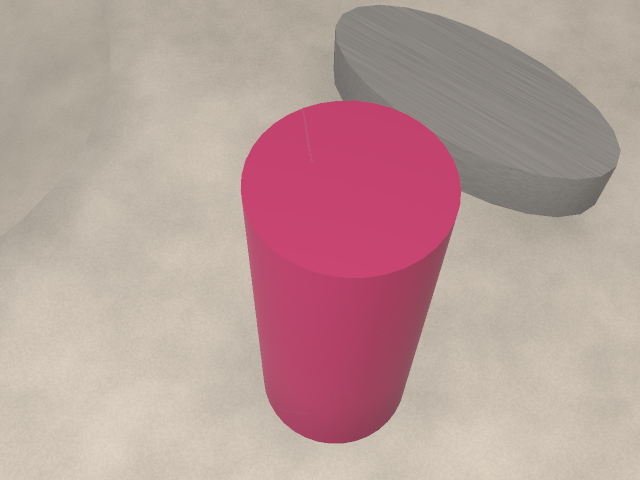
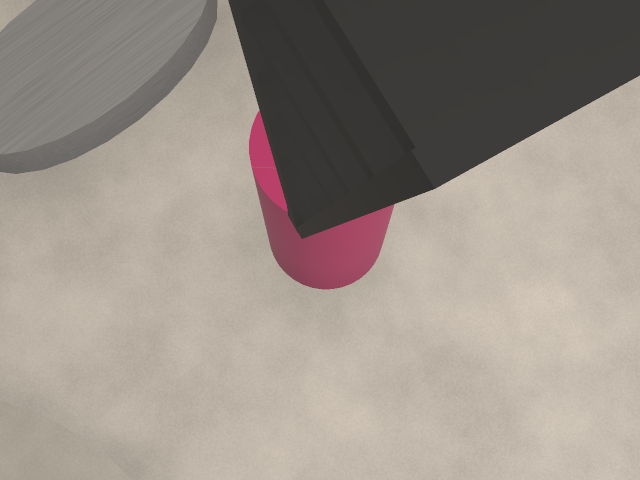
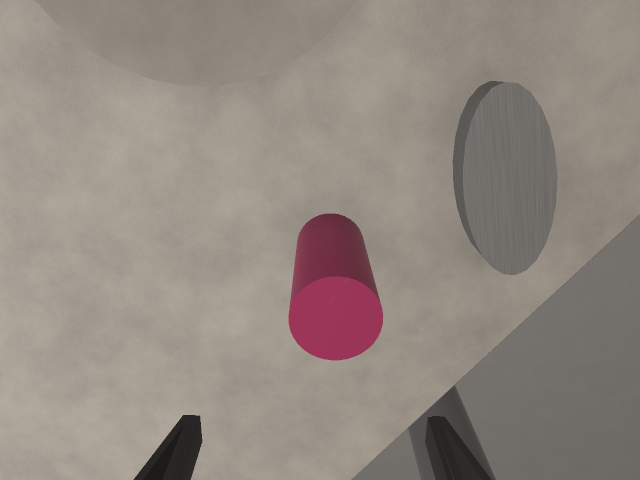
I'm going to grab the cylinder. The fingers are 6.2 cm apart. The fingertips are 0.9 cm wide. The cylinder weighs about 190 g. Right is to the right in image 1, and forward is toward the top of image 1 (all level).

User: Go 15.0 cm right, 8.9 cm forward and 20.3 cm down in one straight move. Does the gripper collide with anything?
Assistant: Yes
